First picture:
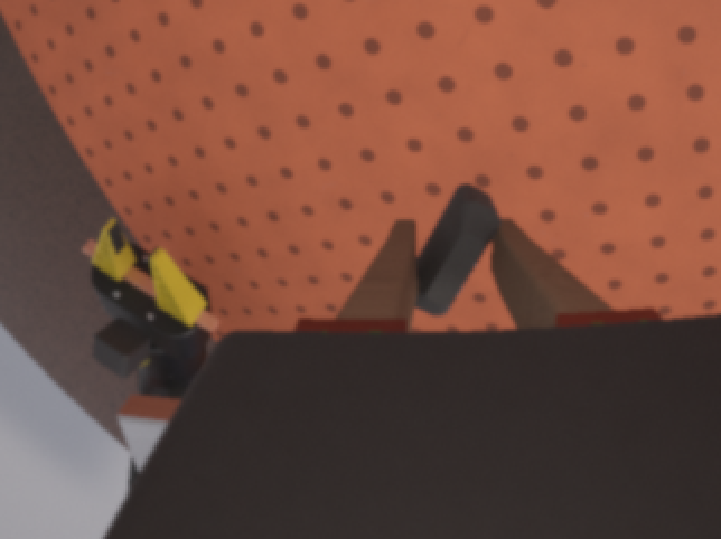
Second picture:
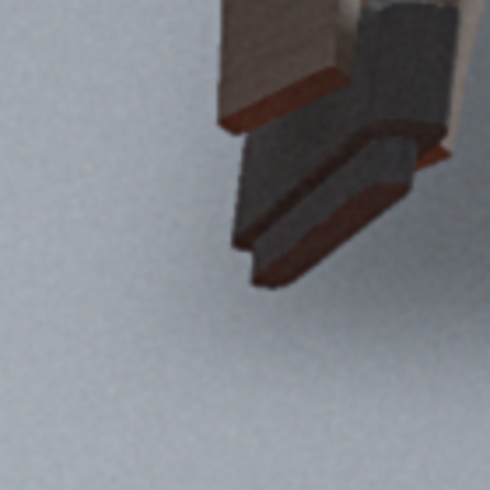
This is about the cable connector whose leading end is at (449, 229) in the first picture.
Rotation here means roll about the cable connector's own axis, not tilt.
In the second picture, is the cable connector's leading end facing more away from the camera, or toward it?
Toward
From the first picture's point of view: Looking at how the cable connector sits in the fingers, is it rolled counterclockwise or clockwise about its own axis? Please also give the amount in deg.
Clockwise, 28°
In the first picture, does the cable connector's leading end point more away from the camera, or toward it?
Away
